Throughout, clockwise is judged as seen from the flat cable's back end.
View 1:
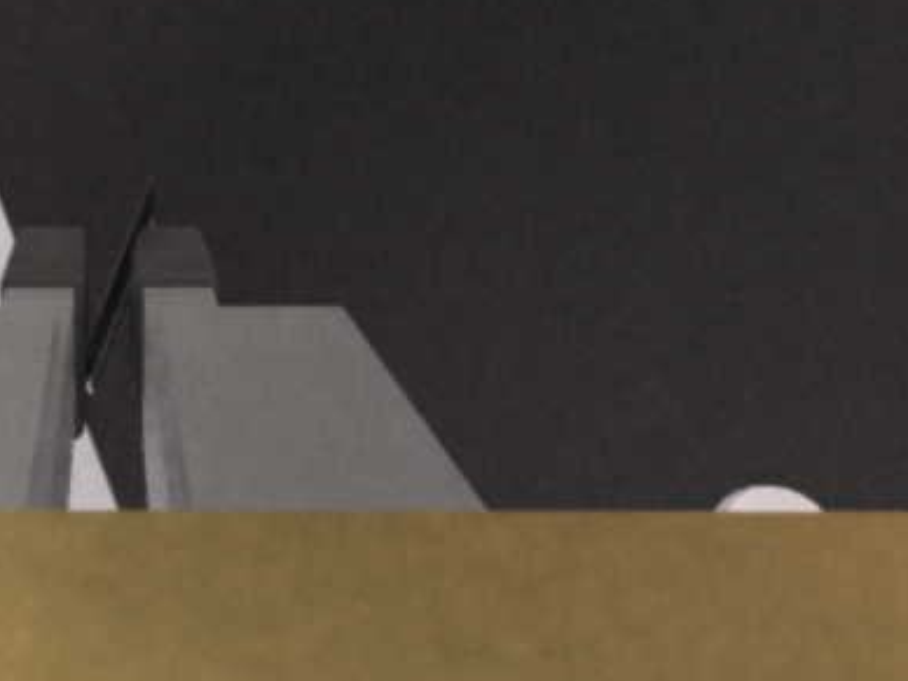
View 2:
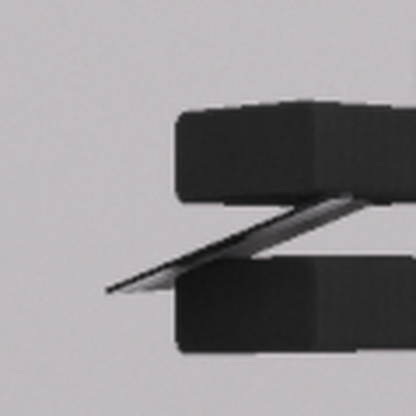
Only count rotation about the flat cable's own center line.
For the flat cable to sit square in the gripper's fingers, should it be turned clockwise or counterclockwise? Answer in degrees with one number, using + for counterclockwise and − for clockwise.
21
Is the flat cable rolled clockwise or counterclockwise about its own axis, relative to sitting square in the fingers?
clockwise
